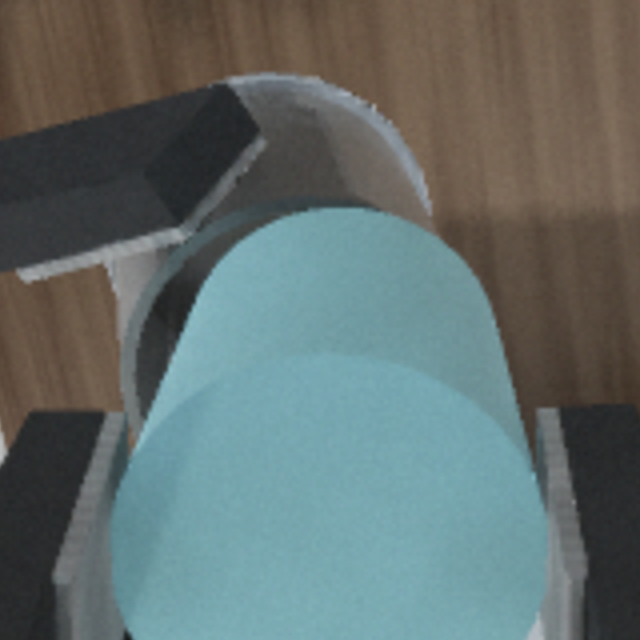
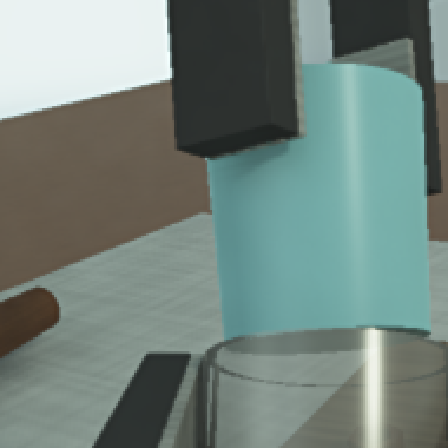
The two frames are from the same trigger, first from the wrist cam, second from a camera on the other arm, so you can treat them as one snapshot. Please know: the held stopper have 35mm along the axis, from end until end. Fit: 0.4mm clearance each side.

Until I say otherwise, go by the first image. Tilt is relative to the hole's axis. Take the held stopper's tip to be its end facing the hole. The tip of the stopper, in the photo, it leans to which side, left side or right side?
right
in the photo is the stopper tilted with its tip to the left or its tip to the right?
right
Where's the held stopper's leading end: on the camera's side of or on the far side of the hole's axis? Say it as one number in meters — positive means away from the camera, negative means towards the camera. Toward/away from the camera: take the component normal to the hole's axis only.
-0.002
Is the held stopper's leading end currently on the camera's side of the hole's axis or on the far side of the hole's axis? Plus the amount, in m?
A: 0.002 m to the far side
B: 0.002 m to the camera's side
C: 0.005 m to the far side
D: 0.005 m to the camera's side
B
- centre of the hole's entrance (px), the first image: [303, 368]
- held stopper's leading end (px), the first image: [342, 354]
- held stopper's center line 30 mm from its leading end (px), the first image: [331, 523]
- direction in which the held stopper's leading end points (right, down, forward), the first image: [0.00, -0.28, 0.96]
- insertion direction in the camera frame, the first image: [-0.16, -0.27, 0.95]
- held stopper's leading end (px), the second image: [328, 341]
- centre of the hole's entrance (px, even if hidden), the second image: [332, 360]
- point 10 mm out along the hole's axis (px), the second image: [333, 288]
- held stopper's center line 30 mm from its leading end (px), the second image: [315, 134]
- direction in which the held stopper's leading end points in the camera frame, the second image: [0.08, 0.97, -0.25]
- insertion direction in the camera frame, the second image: [0.00, 0.93, -0.38]
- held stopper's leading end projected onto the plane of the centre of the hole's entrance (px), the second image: [328, 367]
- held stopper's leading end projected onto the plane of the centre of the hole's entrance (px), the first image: [337, 338]
